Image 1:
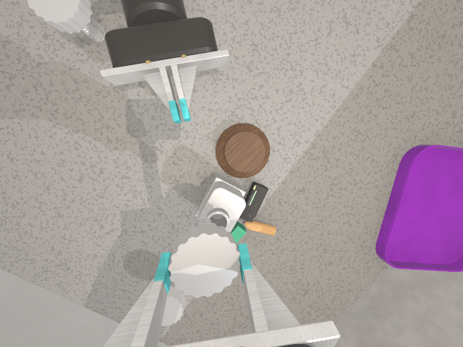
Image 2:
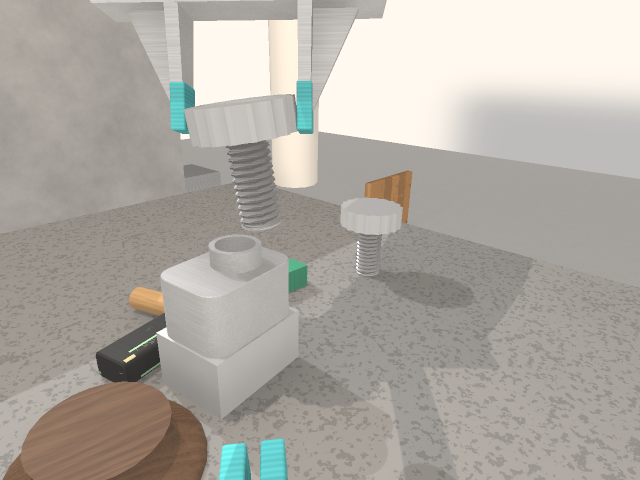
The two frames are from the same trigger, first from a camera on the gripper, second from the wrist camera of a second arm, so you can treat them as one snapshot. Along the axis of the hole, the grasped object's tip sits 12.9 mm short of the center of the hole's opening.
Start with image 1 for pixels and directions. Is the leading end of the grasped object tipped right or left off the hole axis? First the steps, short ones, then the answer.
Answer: Leading end at (202, 225)
50 mm back along its center line: (205, 259)
If it were straight, that would be at (195, 261)
The difference has a component of 9.9 px right
At about 1.43 px/mm, that's 9.9 / 1.43 = 6.9 mm
Its rear end leans asin(6.9 / 50) = 8° that way, so its leading end points left
Answer: Left

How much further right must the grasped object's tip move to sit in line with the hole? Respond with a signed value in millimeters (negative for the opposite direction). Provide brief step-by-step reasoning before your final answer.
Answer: Leading end at (202, 225), hole at (217, 222)
Gap along the axis ≈ 12.9 mm
Pushed straight in, it lands at (203, 219)
Its miss has a component of 14.3 px left
Scale that way ≈ 0.93 px/mm
Offset = 14.3 / 0.93 = 15.4 mm
Answer: +15.4

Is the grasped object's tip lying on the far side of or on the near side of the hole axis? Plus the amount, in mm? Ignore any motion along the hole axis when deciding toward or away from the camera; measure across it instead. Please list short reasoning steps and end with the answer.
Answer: Image 1: leading end at (202, 225), hole at (217, 222)
Image 2: leading end at (261, 224), hole at (235, 243)
Let g be the gap along the axis, d the offset away from image 1's camera, and s the offset to the right in image 1
s ≈ -15.4 mm
In image 1 it looks 2.6 mm out along the axis: 0.46 g + 0.88 d + 0.08 s = 2.6
In image 2 it looks 8.7 mm out along the axis: 0.93 g + 0.35 d + 0.15 s = 8.7
Solving: g = 12.7 mm, d = -2.3 mm
Answer: Near side, 2.3 mm

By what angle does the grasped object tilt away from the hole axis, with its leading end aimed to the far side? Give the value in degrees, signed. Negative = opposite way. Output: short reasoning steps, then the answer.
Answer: If it were straight, the grasped object would be seen about 29° from end-on
It's seen about 27° from end-on
Its rear end leans 29 - 27 = 2° to the near side, so its leading end points to the far side
Answer: +2
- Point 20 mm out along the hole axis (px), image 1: (217, 232)
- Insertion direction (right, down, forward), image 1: [-0.07, -0.18, 0.98]
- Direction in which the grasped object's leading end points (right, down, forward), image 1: [-0.21, -0.16, 0.96]
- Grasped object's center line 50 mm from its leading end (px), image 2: (242, 117)
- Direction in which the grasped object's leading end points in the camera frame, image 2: [0.12, 0.92, 0.37]
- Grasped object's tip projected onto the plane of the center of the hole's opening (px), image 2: (262, 248)
